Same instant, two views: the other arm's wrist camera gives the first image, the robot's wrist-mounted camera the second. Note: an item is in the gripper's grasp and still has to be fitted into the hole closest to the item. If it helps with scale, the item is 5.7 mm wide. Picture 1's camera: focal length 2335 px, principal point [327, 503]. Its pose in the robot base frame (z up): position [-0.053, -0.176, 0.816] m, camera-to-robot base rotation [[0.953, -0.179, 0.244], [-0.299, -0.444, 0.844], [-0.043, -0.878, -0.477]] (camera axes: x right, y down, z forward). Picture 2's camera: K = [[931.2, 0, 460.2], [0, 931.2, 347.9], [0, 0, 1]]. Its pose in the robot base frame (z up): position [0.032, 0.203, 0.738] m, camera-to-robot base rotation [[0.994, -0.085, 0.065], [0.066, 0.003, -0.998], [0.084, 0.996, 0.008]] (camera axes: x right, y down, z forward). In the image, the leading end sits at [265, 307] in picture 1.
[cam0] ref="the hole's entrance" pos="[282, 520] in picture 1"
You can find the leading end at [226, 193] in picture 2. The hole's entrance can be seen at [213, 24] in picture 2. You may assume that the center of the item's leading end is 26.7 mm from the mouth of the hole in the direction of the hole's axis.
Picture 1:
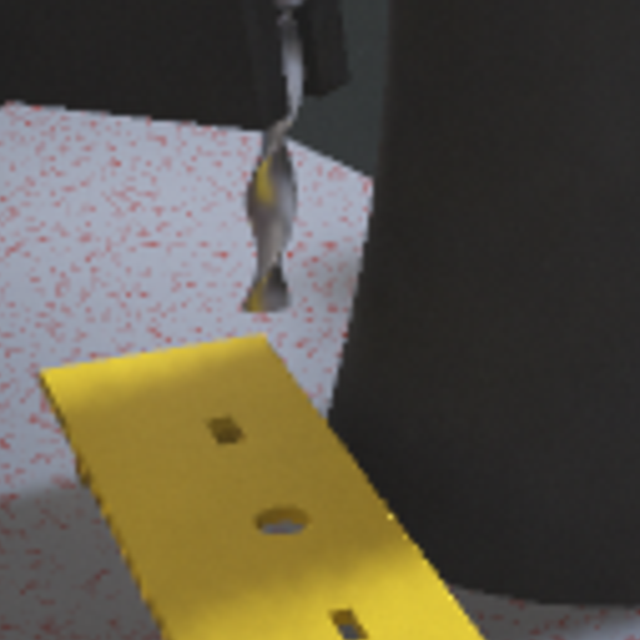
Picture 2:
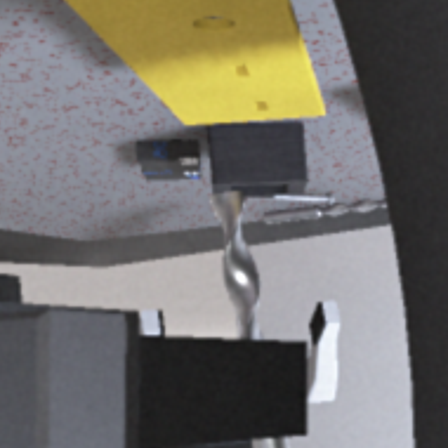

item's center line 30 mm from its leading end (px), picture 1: [277, 49]
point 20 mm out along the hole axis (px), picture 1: [273, 363]
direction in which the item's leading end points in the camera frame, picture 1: [-0.06, 0.85, 0.53]
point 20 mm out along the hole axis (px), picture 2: [224, 151]
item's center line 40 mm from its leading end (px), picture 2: [270, 440]
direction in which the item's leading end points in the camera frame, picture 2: [-0.15, -0.98, -0.10]
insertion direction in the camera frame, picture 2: [-0.08, -1.00, -0.01]
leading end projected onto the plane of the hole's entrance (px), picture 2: [211, 23]
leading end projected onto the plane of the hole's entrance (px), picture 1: [278, 518]

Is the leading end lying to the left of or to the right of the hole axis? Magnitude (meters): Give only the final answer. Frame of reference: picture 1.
left, 0.0004 m

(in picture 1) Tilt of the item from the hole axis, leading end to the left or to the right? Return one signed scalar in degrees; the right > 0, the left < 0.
-5.4

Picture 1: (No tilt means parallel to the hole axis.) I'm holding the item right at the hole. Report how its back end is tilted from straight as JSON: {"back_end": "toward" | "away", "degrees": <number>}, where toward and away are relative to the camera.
{"back_end": "toward", "degrees": 3.7}

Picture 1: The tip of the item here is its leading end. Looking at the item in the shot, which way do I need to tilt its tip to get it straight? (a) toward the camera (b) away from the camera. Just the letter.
a
